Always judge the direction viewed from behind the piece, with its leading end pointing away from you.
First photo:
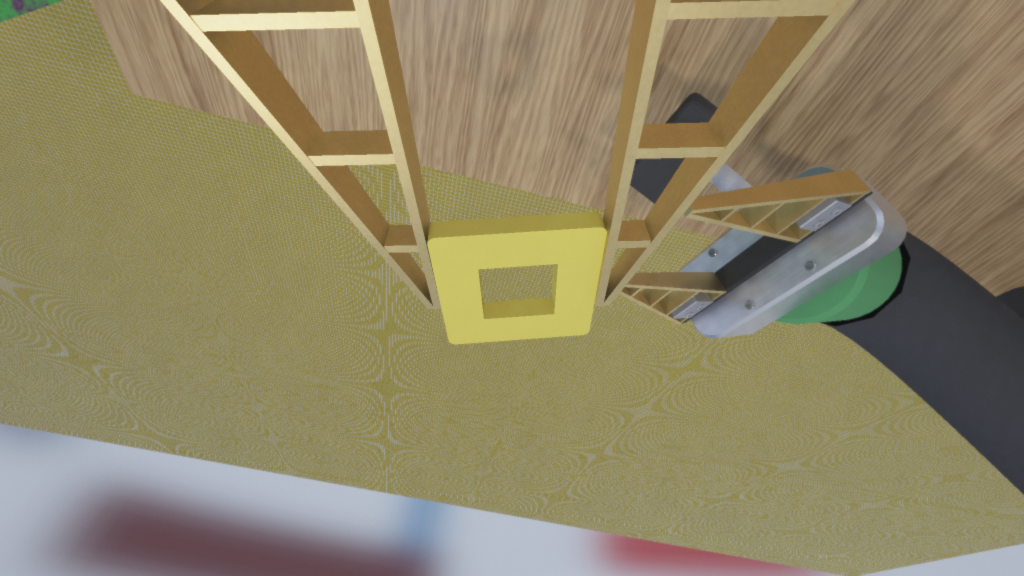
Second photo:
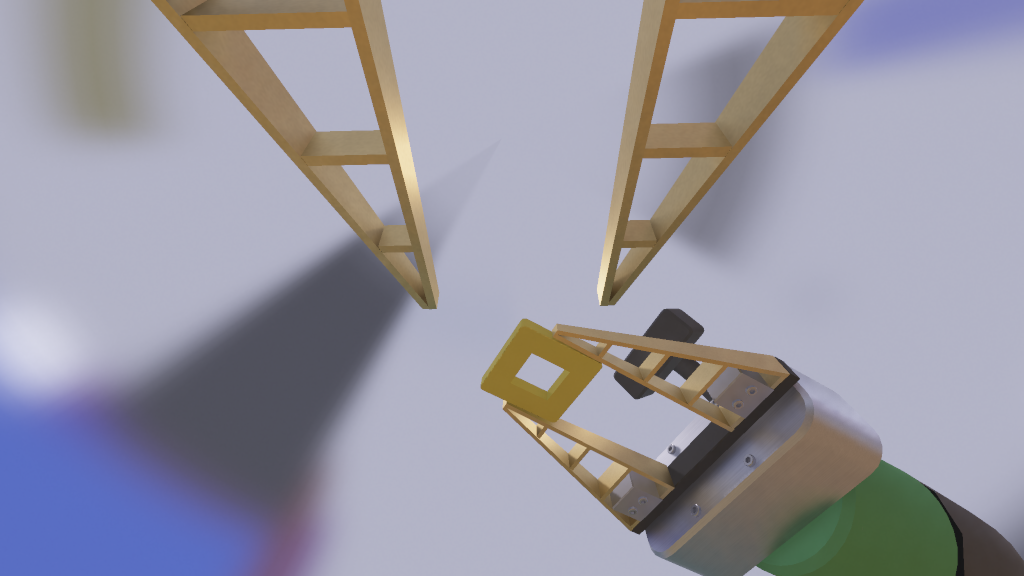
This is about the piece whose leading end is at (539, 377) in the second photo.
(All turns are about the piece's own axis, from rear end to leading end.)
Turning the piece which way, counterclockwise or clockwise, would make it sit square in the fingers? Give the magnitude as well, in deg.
0 degrees
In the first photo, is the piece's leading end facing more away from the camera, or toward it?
Away
